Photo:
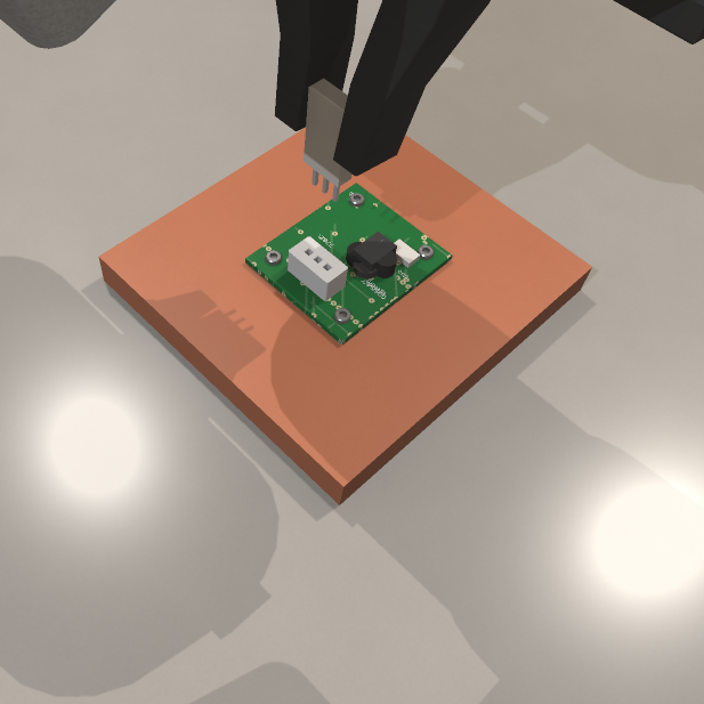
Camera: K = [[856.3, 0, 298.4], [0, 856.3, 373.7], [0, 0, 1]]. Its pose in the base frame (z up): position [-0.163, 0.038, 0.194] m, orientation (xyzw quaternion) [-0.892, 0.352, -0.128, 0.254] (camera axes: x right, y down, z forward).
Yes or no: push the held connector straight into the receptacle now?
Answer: Yes. It's lined up and straight, so slide it straight in.

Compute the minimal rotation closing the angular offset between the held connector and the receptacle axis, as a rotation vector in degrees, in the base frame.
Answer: [0, 0, 0]

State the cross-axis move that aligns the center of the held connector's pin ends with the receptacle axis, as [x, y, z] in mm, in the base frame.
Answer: [-0.1, -0.1, 0.0]

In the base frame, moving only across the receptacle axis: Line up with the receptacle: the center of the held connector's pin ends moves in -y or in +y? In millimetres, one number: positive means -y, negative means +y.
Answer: 0

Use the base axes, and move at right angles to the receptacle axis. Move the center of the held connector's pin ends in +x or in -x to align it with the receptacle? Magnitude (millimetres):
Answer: 0 mm

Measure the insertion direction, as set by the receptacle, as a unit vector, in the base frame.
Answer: [0.00, 0.00, -1.00]
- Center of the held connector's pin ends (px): (324, 191)
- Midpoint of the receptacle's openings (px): (318, 259)
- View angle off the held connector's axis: 45°
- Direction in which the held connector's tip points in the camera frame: [-0.05, 0.55, 0.84]
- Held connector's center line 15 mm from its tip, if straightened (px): (329, 144)
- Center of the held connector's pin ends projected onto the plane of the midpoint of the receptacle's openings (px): (317, 258)
